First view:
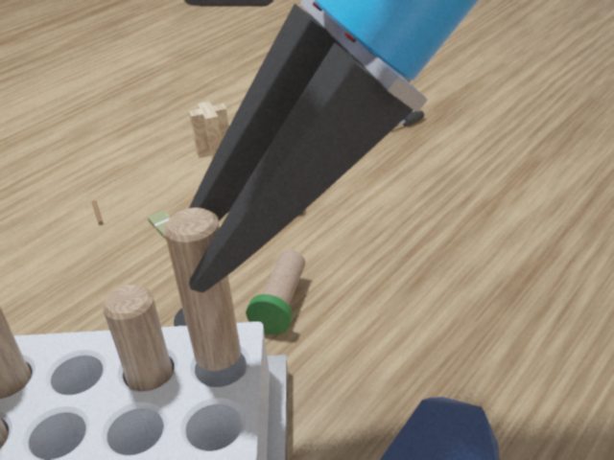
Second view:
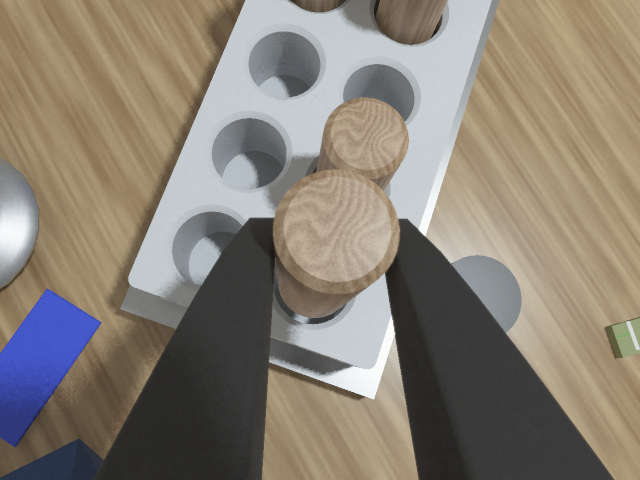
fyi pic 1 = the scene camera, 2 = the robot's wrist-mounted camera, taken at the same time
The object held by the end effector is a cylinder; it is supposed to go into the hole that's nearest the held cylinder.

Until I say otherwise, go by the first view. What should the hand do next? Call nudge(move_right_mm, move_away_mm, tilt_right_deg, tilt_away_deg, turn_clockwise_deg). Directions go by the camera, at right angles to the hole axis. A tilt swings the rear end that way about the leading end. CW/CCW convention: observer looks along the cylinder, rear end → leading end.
nudge(0.0, -0.1, 0, 0, 0)
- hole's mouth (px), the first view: [220, 363]
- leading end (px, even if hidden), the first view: [218, 355]
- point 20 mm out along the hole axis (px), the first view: [214, 336]
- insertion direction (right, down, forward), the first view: [0.07, 0.79, 0.60]
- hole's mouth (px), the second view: [313, 284]
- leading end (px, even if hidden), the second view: [314, 282]
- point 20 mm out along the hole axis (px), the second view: [316, 277]
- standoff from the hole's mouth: 6 mm
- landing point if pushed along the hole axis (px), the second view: [313, 284]
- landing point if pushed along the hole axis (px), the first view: [220, 363]
